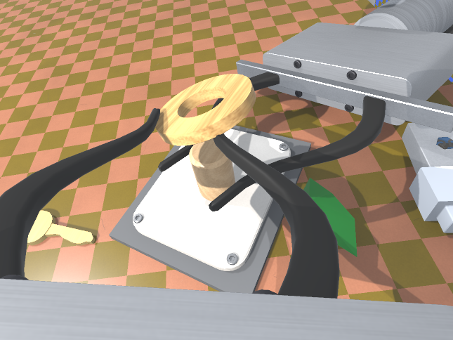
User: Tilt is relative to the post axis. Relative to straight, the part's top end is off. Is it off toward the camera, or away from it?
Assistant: away
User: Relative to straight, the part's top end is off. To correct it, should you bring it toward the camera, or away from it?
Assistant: toward
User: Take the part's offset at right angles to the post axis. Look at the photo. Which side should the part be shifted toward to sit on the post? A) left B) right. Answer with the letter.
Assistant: A
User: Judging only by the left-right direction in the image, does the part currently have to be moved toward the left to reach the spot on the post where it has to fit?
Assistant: Yes
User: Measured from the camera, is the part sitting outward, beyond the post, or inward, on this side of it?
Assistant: Outward
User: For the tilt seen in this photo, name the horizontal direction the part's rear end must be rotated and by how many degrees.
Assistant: Right, 12°
